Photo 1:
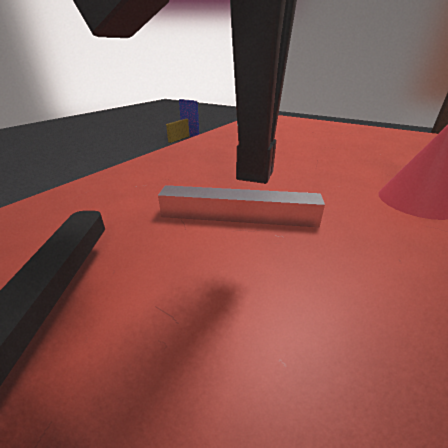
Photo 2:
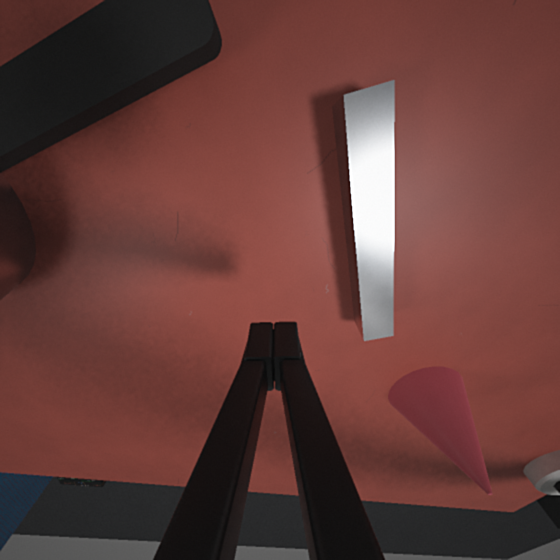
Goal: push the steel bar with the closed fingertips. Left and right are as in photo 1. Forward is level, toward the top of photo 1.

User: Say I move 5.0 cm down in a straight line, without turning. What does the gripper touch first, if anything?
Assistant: Nothing
